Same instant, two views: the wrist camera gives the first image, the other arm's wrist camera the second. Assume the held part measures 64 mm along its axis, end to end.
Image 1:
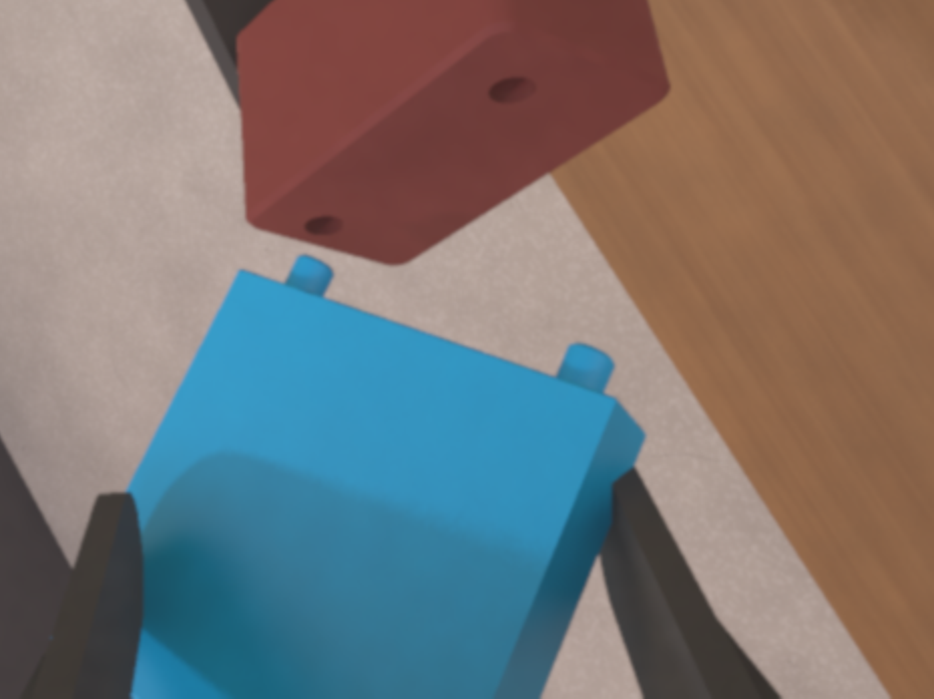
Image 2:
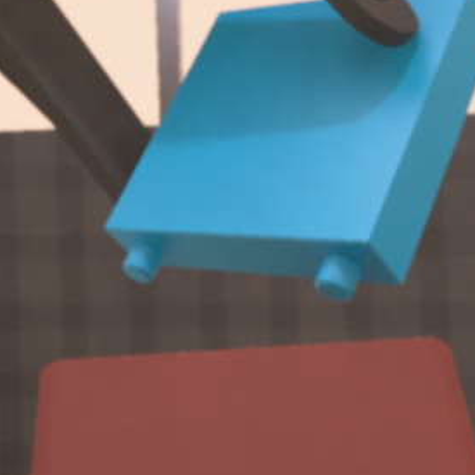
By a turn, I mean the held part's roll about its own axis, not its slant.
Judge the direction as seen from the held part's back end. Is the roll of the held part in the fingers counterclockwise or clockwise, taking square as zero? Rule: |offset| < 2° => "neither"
Counterclockwise
